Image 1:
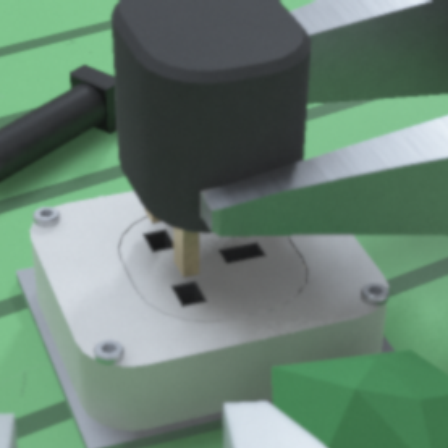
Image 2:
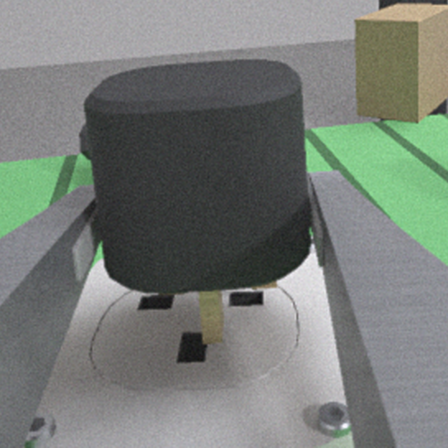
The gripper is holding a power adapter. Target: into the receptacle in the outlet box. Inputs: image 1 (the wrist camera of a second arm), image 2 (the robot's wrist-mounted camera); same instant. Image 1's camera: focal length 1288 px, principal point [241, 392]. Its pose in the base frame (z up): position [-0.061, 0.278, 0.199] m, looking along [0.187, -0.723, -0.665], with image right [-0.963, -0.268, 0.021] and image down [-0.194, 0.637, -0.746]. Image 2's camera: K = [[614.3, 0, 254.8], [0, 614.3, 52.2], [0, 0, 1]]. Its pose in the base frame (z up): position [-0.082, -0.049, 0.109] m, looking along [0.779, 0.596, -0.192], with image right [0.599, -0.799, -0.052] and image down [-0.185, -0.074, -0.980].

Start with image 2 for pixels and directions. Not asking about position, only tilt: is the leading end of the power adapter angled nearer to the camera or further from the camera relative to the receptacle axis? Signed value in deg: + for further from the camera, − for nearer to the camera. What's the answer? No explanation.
-1

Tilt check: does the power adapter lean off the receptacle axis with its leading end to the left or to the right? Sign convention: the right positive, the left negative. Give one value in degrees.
1

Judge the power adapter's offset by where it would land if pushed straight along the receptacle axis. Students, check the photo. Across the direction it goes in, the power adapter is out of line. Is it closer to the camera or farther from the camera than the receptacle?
Closer

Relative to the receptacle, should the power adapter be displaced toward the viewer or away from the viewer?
Away from the viewer
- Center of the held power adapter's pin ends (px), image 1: [209, 234]
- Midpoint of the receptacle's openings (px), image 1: [212, 258]
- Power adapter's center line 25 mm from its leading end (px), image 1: [209, 142]
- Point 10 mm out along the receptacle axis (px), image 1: [212, 223]
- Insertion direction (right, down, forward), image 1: [-0.02, 0.75, 0.67]
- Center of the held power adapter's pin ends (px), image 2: [216, 312]
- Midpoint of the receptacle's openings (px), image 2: [196, 324]
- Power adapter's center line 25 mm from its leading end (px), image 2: [206, 208]
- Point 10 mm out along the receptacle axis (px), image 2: [193, 285]
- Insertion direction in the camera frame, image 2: [0.05, 0.98, 0.19]
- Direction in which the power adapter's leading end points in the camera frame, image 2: [0.07, 0.98, 0.18]
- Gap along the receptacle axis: 3.6 mm
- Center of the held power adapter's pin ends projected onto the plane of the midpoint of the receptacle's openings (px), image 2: [217, 326]
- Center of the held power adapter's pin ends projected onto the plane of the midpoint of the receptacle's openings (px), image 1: [209, 247]

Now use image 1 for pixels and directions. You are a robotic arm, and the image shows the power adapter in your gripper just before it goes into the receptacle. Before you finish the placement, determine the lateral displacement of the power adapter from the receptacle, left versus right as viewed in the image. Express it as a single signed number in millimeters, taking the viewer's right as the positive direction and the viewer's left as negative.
-0.7 mm

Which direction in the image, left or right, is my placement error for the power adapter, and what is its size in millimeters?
Left, 0.7 mm

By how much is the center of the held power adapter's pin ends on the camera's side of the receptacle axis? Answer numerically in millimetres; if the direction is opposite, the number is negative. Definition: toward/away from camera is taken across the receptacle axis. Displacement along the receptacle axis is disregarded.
-4.8

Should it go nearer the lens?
Yes
